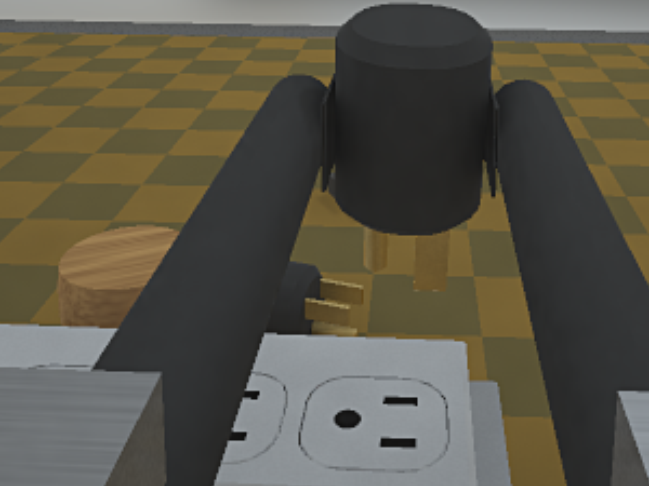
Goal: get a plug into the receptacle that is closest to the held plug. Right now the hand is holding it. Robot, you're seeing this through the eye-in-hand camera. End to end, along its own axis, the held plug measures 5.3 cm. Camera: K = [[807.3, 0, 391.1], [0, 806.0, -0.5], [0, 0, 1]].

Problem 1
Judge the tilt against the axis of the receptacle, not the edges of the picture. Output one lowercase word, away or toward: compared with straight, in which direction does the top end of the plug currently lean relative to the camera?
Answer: toward
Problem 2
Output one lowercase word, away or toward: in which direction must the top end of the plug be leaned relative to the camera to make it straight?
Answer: away
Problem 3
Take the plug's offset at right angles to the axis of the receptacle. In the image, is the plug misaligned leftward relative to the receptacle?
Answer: No
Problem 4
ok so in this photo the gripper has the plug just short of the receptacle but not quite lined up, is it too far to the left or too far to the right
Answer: too far to the right
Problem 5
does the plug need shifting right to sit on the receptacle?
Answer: no
